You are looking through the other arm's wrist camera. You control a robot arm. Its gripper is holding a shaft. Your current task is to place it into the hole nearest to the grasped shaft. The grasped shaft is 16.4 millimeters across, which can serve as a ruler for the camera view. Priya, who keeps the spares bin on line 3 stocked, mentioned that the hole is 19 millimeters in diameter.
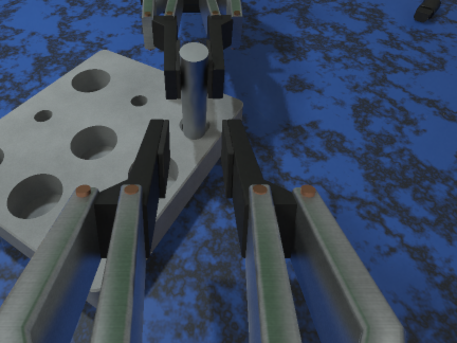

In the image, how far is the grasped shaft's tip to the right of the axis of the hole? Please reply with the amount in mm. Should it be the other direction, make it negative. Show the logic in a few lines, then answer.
Tip at x=194, y=130, hole at x=194, y=124
Gap along the axis ≈ 1.3 mm
Pushed straight in, it lands at x=194, y=131
Its miss has a component of 0.2 px left
Scale that way ≈ 1.38 px/mm
Offset = 0.2 / 1.38 = 0.1 mm
Answer: -0.1
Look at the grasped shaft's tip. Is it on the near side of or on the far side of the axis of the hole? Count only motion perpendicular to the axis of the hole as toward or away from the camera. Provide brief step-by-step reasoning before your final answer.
Tip at x=194, y=130, hole at x=194, y=124
Gap along the axis ≈ 1.3 mm
Pushed straight in, it lands at x=194, y=131
Its miss has a component of 7.0 px to the near side
Scale that way ≈ 0.98 px/mm
Offset = 7.0 / 0.98 = 7.1 mm
Answer: Near side
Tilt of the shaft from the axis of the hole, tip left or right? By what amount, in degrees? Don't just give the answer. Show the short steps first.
Tip at x=194, y=130
50 mm back along its center line: x=194, y=81
If it were straight, that would be at x=194, y=74
The difference has a component of 0.2 px left
At about 1.62 px/mm, that's 0.2 / 1.62 = 0.1 mm
Its rear end leans asin(0.1 / 50) = 0° that way
Answer: 0°
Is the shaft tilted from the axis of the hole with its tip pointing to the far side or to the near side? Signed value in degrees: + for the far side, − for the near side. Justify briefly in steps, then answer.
If it were straight, the shaft would be seen about 44° from end-on
It's seen about 36° from end-on
Its rear end leans 44 - 36 = 8° to the near side, so its tip points to the far side
Answer: 8
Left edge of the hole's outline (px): x=181, y=124
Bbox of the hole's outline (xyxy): [181, 115, 207, 133]
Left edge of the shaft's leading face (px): x=183, y=130
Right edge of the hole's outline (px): x=207, y=124
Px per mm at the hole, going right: 1.4
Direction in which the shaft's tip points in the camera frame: [0.00, 0.64, 0.77]
